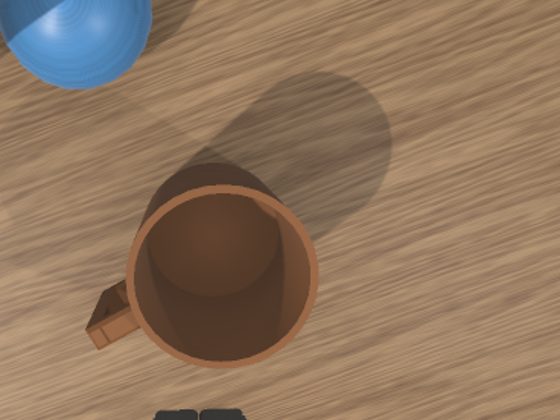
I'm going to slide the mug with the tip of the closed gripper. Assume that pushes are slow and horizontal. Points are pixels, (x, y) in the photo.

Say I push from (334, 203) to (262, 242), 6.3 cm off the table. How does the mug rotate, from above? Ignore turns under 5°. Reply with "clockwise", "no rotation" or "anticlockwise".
no rotation
